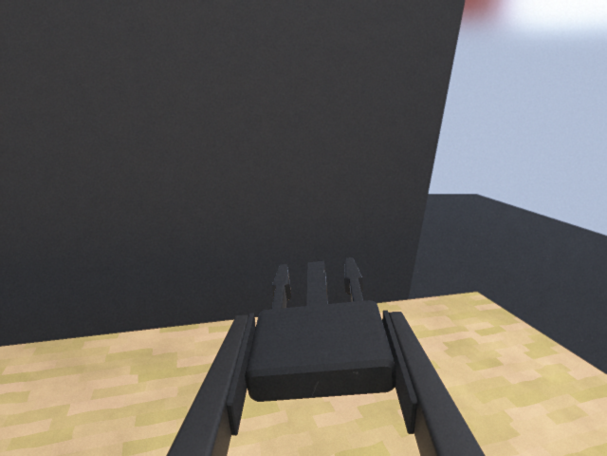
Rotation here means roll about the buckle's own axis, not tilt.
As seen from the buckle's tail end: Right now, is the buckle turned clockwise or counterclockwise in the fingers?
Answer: counterclockwise
